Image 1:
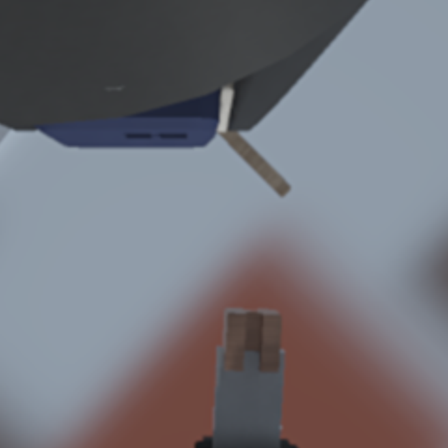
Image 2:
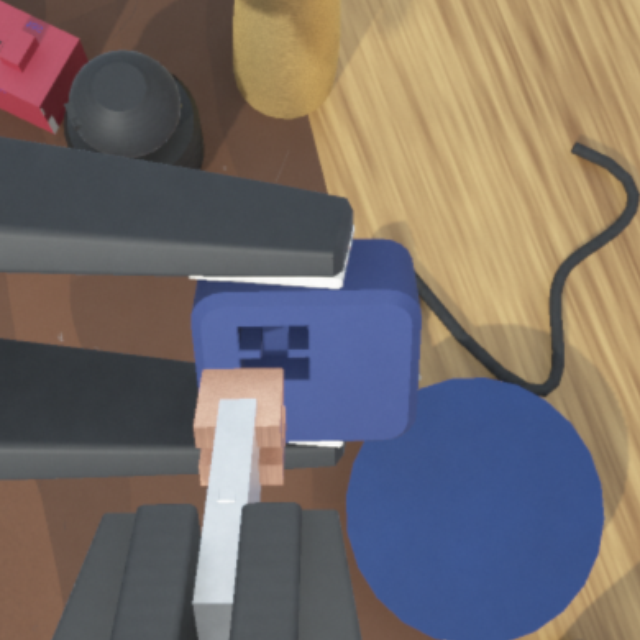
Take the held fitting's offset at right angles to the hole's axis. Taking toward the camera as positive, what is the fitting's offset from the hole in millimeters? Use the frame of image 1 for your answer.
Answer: 1 mm
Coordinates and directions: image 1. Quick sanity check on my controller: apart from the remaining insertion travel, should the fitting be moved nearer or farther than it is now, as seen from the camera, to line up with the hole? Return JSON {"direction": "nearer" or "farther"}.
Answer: {"direction": "farther"}
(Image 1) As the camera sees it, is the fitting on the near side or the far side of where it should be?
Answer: the near side
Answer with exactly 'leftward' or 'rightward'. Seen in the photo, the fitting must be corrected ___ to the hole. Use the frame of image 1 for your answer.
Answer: leftward
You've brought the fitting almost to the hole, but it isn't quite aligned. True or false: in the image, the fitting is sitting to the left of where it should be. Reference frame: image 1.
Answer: False
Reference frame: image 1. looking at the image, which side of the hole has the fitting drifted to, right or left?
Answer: right
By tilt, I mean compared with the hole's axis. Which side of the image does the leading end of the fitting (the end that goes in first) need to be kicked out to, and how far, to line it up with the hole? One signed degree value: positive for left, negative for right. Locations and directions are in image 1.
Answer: 2°
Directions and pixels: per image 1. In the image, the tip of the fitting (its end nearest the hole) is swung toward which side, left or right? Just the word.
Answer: right
